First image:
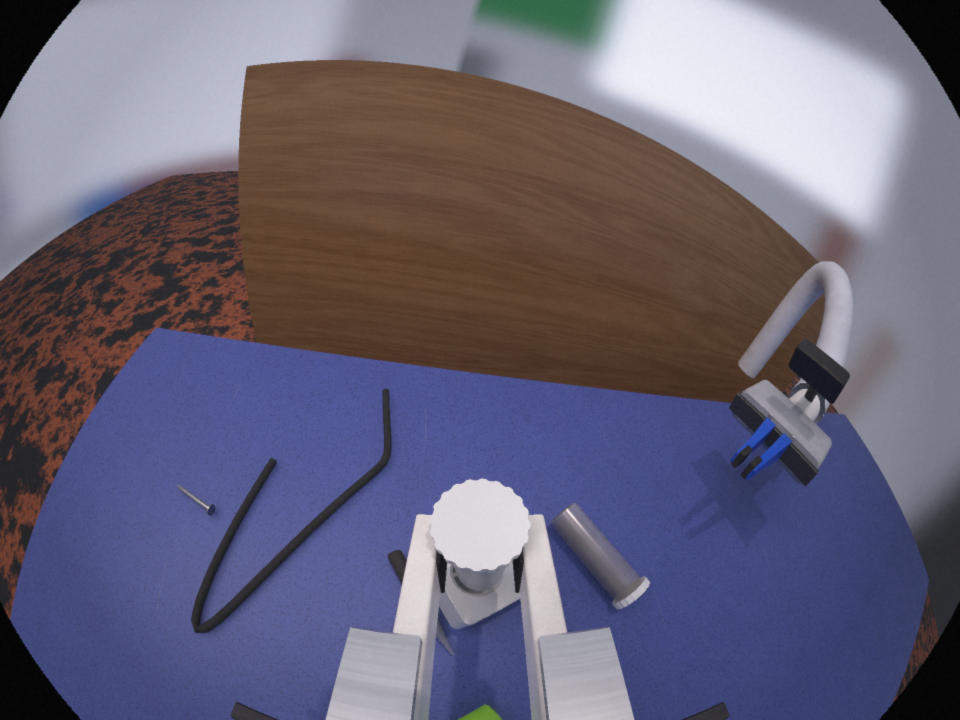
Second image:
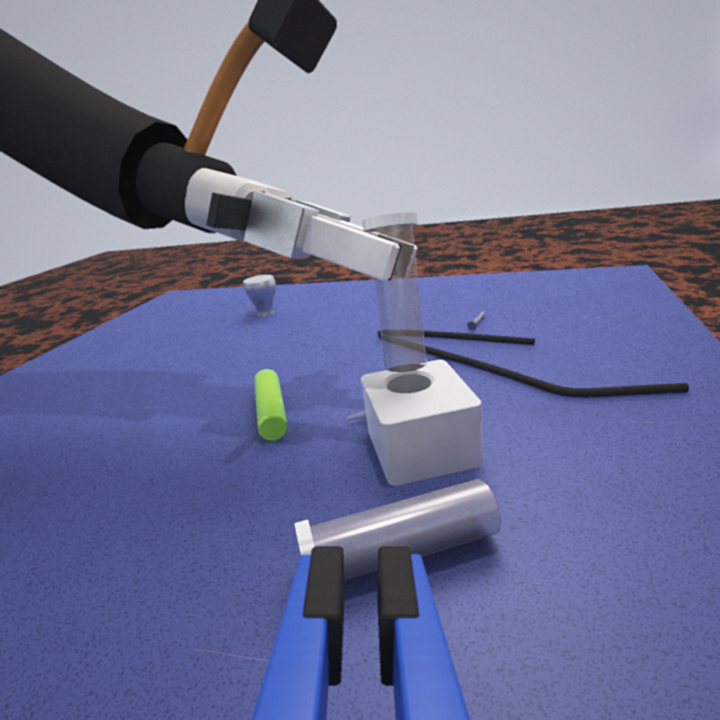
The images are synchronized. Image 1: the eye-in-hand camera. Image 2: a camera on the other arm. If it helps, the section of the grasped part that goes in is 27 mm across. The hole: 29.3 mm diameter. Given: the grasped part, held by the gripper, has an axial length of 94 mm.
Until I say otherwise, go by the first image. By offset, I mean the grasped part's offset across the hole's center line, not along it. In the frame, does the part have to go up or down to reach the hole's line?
It has to go up in the frame.
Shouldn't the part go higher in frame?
Yes
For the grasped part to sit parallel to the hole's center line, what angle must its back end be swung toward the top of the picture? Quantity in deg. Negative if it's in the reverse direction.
5
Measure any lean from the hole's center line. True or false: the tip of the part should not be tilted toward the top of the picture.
True
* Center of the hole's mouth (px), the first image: (477, 571)
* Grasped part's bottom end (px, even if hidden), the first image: (480, 569)
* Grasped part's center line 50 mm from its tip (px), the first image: (480, 551)
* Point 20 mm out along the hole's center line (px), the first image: (485, 563)
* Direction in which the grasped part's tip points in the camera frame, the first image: [0.00, 0.71, 0.70]
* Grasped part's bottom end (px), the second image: (406, 367)
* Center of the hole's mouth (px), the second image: (408, 381)
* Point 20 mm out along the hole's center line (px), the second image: (406, 353)
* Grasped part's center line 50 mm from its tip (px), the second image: (397, 290)
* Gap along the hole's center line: 9.5 mm
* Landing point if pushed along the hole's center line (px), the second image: (407, 380)
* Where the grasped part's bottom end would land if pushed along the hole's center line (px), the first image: (476, 572)
